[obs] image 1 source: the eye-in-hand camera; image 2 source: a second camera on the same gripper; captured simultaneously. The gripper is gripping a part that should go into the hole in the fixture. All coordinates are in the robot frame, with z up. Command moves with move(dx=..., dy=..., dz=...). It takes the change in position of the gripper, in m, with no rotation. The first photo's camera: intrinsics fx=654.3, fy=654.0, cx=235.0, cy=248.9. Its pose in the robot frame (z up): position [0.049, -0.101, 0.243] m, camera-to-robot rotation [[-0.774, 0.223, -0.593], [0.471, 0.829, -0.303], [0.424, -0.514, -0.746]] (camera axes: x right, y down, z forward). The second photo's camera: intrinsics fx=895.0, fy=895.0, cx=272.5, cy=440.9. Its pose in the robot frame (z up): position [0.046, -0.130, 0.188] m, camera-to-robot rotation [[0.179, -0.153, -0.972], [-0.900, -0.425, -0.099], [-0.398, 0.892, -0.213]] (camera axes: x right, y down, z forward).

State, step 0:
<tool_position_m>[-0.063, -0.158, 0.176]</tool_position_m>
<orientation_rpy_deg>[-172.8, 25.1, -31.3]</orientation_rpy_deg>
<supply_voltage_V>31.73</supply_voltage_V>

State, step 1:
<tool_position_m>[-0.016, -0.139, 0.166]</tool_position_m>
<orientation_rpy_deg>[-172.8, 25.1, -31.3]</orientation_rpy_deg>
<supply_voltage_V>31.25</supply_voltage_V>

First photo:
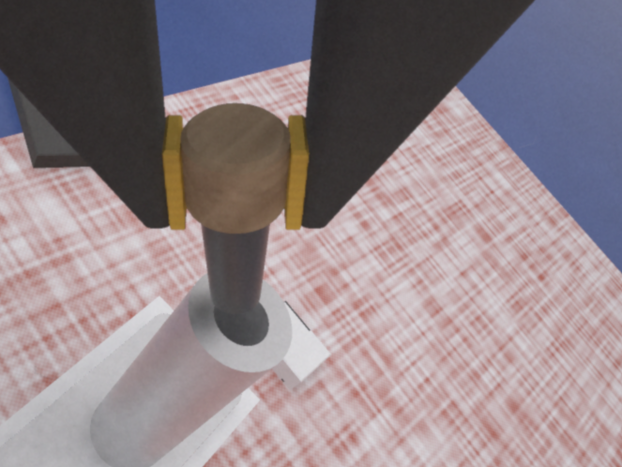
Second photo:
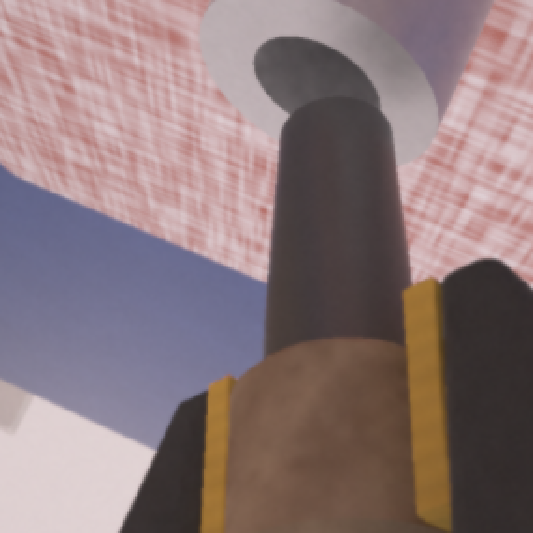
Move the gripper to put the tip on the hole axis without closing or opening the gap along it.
move(dx=-0.002, dy=0.003, dz=0.000)
